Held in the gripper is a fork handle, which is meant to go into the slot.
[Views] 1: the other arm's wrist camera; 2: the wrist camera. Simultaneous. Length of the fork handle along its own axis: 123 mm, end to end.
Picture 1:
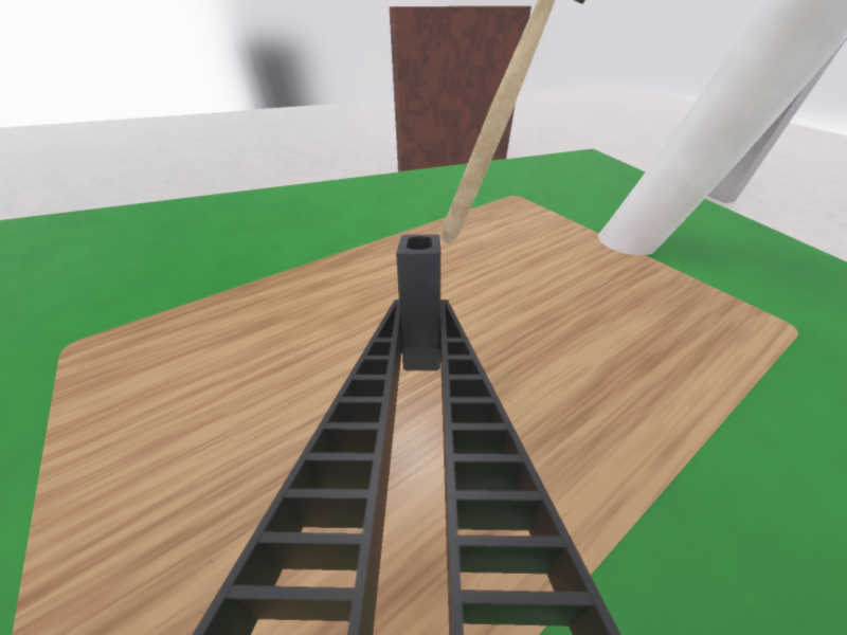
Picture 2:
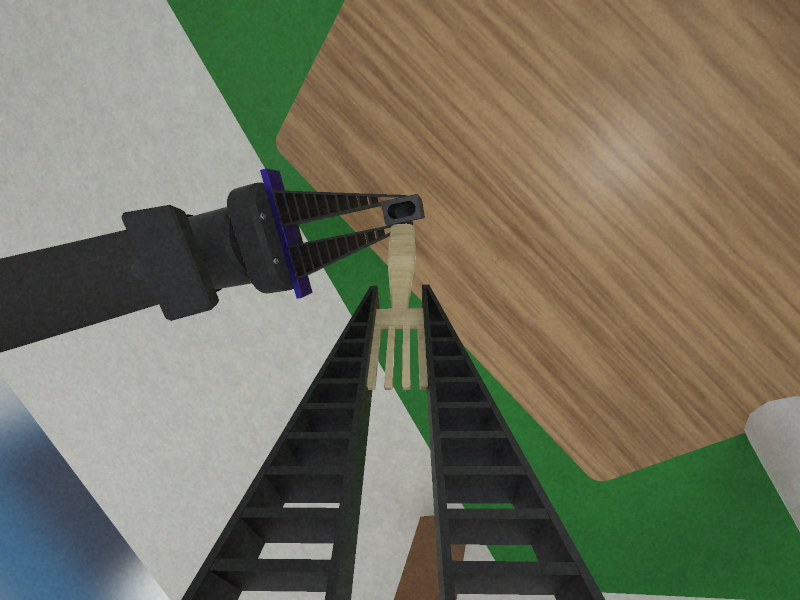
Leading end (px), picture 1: (447, 240)
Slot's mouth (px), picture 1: (419, 242)
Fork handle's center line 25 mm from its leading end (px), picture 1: (477, 167)
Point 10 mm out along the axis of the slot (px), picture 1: (418, 214)
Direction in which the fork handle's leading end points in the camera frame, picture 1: [-0.35, 0.82, 0.44]
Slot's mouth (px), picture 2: (401, 210)
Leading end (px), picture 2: (402, 226)
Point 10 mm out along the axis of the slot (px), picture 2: (399, 209)
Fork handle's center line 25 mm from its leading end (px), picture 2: (402, 244)
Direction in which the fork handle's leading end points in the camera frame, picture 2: [0.02, -0.59, 0.81]
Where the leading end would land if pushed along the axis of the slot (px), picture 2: (402, 226)
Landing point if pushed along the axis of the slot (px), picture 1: (447, 243)
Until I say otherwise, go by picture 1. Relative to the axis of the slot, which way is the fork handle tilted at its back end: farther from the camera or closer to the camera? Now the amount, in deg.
1.0° farther
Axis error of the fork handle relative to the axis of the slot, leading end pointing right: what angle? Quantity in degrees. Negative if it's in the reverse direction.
-21.6
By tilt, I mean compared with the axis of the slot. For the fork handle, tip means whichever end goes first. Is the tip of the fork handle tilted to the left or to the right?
The tip is tilted to the left.
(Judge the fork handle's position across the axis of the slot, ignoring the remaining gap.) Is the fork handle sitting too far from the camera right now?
No
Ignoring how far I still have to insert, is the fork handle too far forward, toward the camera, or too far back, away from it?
It's too far forward.
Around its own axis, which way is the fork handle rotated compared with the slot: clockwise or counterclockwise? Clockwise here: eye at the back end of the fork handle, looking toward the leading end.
Clockwise
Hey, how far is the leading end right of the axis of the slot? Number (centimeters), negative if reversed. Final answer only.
1.0
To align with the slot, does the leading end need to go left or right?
Left
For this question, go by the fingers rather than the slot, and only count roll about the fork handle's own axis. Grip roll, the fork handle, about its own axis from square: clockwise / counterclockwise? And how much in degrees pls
0.0°
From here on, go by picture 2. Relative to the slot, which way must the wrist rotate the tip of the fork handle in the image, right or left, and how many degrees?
Right, 4.9 degrees
